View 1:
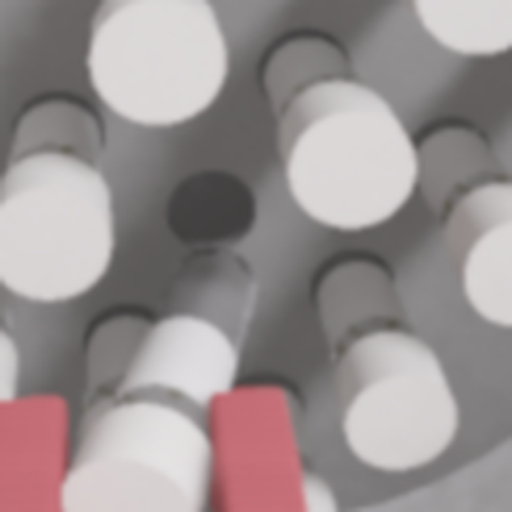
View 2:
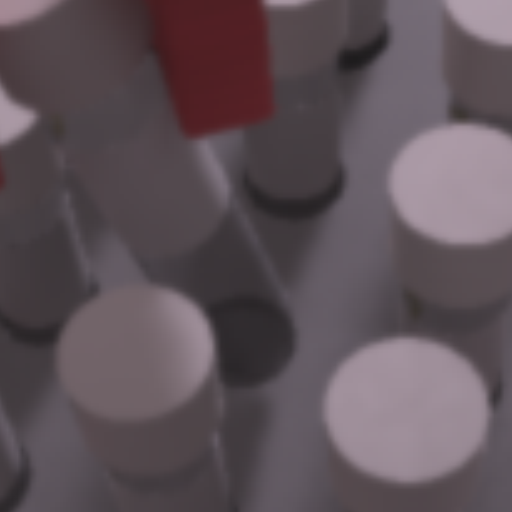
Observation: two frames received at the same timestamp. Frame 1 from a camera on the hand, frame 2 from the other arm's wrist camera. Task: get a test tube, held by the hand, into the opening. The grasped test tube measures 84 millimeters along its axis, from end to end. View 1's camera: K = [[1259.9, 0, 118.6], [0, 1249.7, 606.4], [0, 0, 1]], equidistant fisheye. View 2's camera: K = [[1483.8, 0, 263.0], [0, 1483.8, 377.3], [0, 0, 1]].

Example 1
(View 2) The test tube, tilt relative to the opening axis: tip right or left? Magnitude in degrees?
13.2° right
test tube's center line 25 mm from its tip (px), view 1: (203, 316)
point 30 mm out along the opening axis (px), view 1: (225, 285)
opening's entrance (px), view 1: (211, 211)
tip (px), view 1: (226, 258)
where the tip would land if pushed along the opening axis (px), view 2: (271, 381)
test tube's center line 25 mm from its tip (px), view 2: (215, 278)
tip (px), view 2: (270, 370)
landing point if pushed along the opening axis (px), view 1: (224, 250)
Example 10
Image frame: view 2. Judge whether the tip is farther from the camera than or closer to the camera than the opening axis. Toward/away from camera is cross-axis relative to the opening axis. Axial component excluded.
closer
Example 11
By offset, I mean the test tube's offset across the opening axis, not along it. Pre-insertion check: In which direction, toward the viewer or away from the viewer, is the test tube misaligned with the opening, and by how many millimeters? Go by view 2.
Toward the viewer, 7.4 mm
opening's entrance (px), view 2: (242, 341)
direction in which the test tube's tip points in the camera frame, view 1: [0.22, -0.61, 0.76]
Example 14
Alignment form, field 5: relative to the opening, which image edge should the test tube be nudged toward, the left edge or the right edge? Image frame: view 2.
Left edge
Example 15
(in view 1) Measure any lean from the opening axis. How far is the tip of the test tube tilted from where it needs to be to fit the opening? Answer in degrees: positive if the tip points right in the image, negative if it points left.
+12.2°
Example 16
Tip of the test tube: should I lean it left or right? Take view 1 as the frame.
Left.
